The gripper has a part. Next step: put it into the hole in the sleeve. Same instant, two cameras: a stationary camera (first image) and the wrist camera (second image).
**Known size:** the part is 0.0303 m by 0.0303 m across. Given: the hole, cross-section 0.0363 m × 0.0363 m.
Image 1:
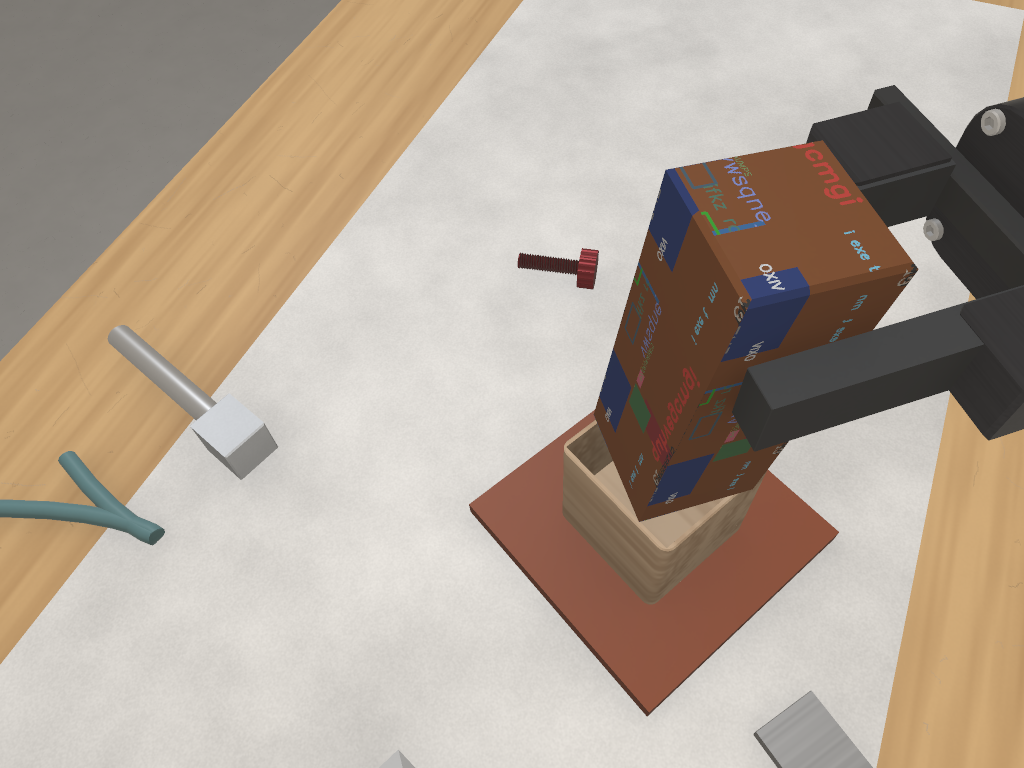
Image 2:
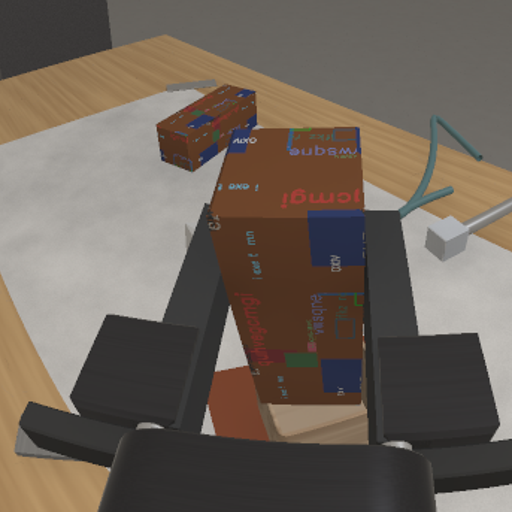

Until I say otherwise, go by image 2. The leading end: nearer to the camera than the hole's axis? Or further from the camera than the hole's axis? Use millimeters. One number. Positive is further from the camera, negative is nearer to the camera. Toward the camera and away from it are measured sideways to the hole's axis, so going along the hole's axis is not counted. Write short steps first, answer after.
Image 2: leading end at [312, 366], hole at [319, 374]
Image 1: leading end at [670, 452], hole at [665, 453]
Let g be the gap along the axis, d the offset away from image 2's camera, and s the offset to the right in image 2
s ≈ -2.3 mm
In image 2 it looks 2.8 mm out along the axis: 0.55 g + 0.83 d + 0.01 s = 2.8
In image 1 it looks 0.5 mm out along the axis: 0.49 g - 0.52 d + 0.7 s = 0.5
Solving: g = 4.6 mm, d = 0.3 mm
Answer: 0.3

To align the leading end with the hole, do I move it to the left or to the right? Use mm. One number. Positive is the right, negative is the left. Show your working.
Leading end at [312, 366], hole at [319, 374]
Gap along the axis ≈ 4.6 mm
Pushed straight in, it lands at [312, 373]
Its miss has a component of 6.9 px to the left
Scale that way ≈ 3.05 px/mm
Offset = 6.9 / 3.05 = 2.3 mm
Answer: 2.3

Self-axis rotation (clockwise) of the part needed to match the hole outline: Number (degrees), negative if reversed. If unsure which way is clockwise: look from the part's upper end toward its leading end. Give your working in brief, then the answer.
Across its leading end, its midline runs from [269, 365] to [356, 366]
Matched to the hole, that would run from [270, 378] to [353, 353]
So it's rolled about 21° clockwise
Answer: -21

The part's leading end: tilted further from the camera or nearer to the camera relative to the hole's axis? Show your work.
If it were straight, the part would be seen about 34° from end-on
It's seen about 30° from end-on
Its upper end leans 34 - 30 = 4° nearer to the camera, so its leading end points further from the camera
Answer: Further

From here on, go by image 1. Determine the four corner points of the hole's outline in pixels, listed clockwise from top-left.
[566, 446], [665, 371], [768, 460], [666, 548]

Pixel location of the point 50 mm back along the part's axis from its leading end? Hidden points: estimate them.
[727, 338]

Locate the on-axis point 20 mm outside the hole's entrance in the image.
[675, 413]

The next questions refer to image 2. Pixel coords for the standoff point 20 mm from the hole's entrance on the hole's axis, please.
[320, 340]

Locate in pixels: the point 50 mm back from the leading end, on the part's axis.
[301, 271]

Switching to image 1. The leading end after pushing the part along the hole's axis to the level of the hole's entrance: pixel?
[668, 461]

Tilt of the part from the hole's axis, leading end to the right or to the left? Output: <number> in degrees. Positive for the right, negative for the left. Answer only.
-6
